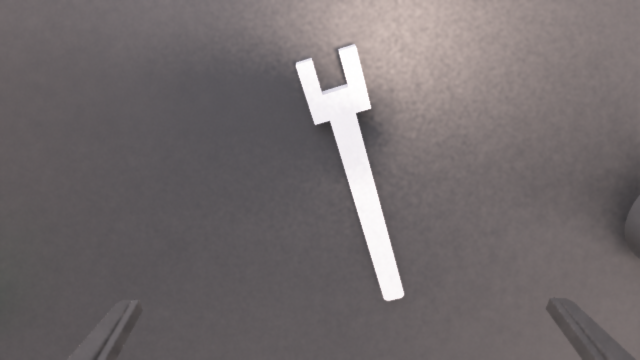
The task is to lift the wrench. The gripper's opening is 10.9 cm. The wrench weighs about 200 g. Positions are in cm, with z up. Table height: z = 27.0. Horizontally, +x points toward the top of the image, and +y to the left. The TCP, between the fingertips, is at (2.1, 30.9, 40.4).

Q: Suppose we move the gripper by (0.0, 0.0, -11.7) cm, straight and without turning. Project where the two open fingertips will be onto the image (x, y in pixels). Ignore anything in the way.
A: (231, 143) and (429, 143)

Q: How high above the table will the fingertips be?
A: 1.7 cm

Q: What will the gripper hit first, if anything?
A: Nothing
